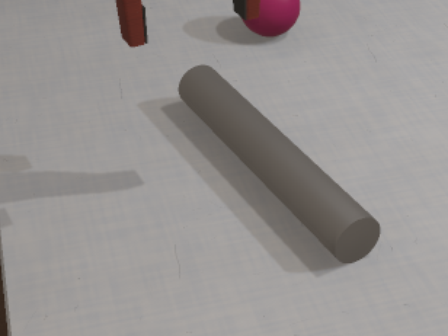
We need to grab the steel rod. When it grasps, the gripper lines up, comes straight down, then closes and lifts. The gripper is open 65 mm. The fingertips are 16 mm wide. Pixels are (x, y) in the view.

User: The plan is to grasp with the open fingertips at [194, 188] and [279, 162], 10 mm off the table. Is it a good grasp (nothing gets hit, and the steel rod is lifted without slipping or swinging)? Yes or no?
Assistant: No
